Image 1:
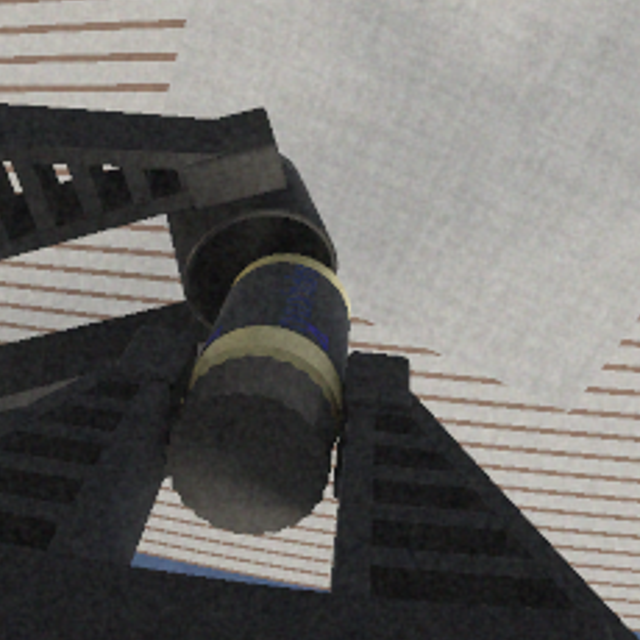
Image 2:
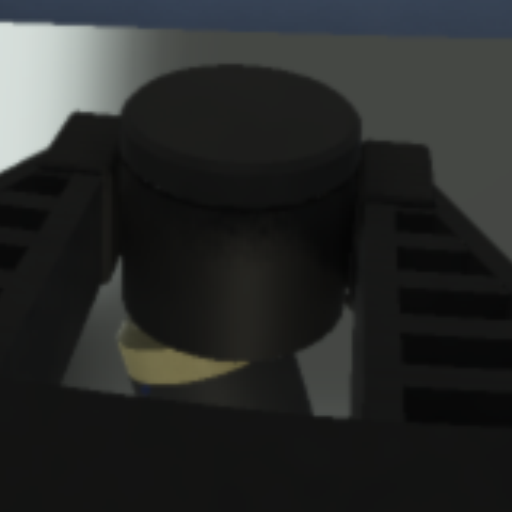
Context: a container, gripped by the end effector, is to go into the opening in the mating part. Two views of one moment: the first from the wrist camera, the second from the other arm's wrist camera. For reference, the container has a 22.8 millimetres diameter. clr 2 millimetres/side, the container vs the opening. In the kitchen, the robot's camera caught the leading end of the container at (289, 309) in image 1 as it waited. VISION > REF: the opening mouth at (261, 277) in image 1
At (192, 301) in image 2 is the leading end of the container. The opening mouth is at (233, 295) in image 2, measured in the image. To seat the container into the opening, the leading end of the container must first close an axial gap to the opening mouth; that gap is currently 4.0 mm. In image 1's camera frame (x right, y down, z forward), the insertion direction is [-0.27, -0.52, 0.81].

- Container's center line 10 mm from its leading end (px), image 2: (213, 367)
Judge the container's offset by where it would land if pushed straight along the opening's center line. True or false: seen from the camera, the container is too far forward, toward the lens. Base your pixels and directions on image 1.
False
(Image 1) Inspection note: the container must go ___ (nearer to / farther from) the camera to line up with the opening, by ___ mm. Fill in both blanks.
Nearer to, 6.0 mm
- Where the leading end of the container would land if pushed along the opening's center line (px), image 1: (284, 296)
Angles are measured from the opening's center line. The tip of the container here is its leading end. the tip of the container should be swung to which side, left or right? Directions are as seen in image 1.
left
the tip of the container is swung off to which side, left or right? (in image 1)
right
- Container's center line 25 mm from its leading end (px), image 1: (274, 364)
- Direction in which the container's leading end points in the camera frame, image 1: [0.04, -0.27, 0.96]
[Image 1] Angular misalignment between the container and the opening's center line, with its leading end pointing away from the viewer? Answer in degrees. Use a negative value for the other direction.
21
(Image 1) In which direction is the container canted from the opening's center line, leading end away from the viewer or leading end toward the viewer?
Away
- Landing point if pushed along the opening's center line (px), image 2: (193, 277)
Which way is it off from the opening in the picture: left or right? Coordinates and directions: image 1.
Right
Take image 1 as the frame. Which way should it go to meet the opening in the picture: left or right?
Left
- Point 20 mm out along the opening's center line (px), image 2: (228, 409)
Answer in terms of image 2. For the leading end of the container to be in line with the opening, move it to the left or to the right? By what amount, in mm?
5.4 mm right
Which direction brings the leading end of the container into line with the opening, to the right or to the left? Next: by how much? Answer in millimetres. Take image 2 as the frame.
5.4 mm right
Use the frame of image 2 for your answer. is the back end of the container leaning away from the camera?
no
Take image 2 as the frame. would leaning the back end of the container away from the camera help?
yes
